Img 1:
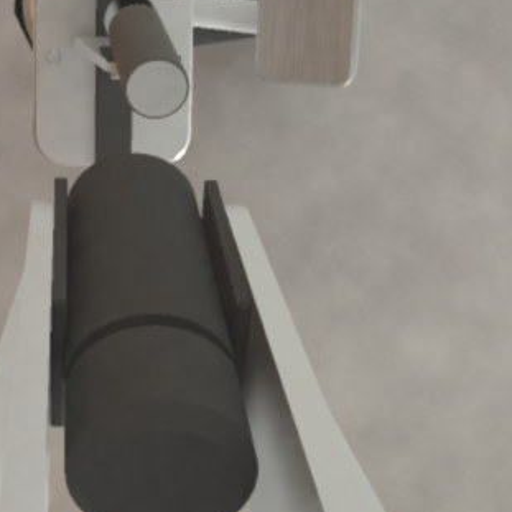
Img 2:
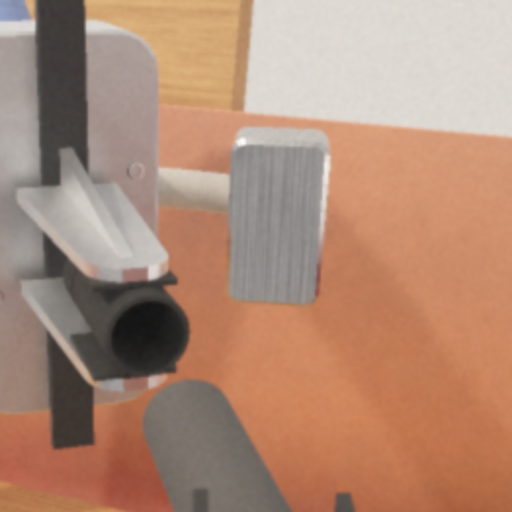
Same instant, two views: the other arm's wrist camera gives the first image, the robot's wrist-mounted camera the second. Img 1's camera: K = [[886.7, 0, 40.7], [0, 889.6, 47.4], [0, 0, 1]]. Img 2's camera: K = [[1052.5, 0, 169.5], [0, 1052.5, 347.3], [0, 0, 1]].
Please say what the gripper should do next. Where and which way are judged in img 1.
Tilt the held workpiece's tail end 3° right and 4° to the near side, pivoting on its tip. Shift the held workpiece 7.7 mm left and 11.8 mm to the near side. Then guide it straight in.
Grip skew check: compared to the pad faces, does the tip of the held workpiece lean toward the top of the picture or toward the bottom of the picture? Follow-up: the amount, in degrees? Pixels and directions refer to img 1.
13° down
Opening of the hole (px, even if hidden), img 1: (131, 208)
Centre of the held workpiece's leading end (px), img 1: (156, 88)
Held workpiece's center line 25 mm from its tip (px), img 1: (142, 50)
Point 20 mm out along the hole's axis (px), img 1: (123, 140)
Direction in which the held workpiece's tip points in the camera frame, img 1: [0.01, 0.33, -0.94]
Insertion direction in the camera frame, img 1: [-0.03, 0.40, -0.92]
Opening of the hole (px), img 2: (148, 336)
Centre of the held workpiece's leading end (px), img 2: (186, 419)
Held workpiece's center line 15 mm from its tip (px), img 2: (209, 467)
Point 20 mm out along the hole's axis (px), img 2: (174, 372)
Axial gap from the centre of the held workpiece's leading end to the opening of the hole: 60.8 mm
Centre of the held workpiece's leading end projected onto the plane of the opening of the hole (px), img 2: (101, 297)
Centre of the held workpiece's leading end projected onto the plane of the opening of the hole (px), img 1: (192, 265)
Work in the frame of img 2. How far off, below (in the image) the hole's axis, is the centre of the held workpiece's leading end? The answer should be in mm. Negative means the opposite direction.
-9.8
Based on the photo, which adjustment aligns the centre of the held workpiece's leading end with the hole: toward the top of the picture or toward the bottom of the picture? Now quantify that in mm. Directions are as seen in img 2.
9.8 mm down
